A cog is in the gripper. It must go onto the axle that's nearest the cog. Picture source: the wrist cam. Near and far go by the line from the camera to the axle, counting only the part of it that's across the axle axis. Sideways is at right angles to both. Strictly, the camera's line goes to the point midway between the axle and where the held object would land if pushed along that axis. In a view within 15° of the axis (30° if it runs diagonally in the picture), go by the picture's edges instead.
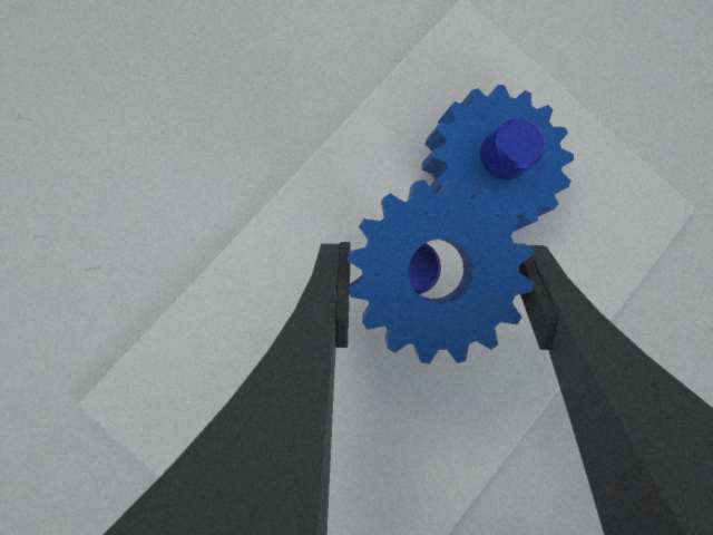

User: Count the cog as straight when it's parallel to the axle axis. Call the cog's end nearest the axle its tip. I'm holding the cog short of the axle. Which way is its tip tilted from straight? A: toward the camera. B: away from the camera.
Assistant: B
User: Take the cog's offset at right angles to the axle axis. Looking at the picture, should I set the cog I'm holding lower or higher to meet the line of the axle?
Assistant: higher
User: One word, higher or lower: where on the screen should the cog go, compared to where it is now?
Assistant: higher
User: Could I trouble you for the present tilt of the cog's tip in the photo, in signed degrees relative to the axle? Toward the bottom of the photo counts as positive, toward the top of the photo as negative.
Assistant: -5°
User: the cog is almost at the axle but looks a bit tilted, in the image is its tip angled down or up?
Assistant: its tip is angled up.
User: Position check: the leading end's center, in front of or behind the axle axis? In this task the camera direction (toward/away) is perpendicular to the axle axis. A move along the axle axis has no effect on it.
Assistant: Behind
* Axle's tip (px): (415, 266)
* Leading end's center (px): (433, 268)
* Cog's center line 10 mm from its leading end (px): (439, 271)
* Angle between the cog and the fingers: 31°
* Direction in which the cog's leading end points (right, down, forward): [0.00, -0.04, 1.00]
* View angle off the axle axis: 15°
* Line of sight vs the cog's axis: 7°
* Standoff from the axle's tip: 4.0 mm
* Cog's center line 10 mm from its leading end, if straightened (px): (447, 262)
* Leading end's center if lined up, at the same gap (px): (419, 264)
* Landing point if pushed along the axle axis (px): (428, 270)
